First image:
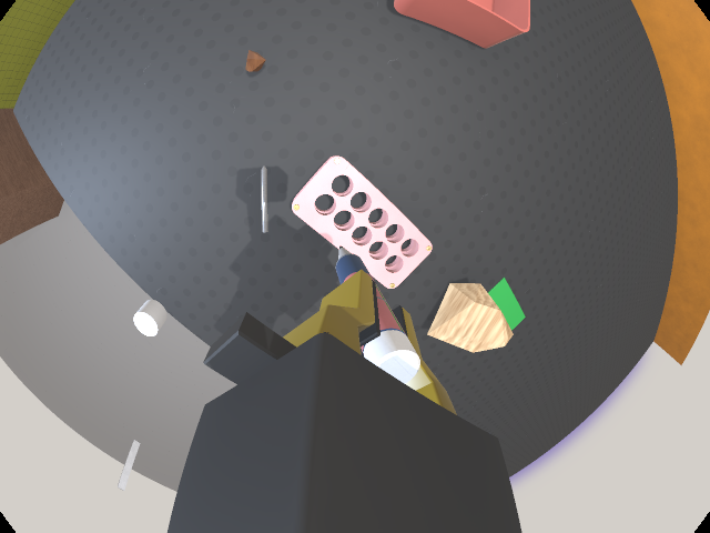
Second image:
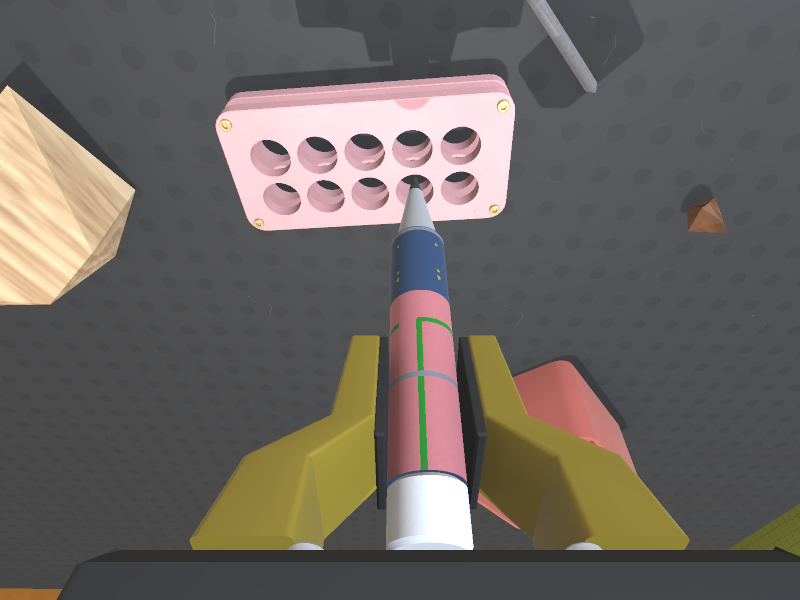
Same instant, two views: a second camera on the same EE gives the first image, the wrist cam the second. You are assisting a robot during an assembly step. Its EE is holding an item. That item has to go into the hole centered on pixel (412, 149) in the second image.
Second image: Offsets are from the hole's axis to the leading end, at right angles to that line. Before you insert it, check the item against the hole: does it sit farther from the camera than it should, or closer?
Closer
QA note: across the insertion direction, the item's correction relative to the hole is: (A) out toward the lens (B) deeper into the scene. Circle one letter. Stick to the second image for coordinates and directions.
B
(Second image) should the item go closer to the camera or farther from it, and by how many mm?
farther from the camera, 10.9 mm
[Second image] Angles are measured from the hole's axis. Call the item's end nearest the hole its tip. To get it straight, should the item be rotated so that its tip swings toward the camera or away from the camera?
Away from the camera
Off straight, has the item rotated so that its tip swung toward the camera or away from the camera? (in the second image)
Toward the camera
